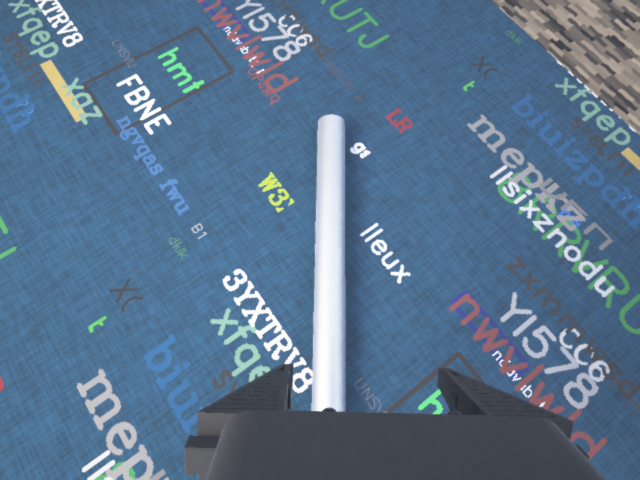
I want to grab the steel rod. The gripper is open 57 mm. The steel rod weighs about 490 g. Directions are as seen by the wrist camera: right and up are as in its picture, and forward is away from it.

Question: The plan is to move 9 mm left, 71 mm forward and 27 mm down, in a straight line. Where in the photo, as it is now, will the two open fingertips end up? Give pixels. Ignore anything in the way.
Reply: (286, 380) and (386, 382)

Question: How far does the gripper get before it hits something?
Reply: All the way
